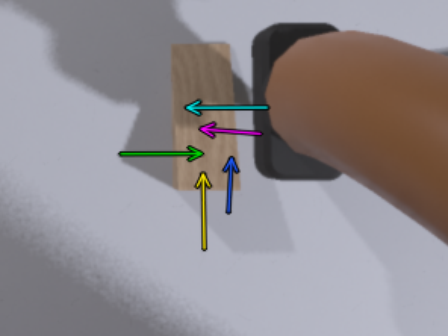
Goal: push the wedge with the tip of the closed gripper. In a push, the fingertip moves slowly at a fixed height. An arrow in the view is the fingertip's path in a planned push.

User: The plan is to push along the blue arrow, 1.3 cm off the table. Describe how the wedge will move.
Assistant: It slides, and turns counterclockwise by about 15° (seen from above).
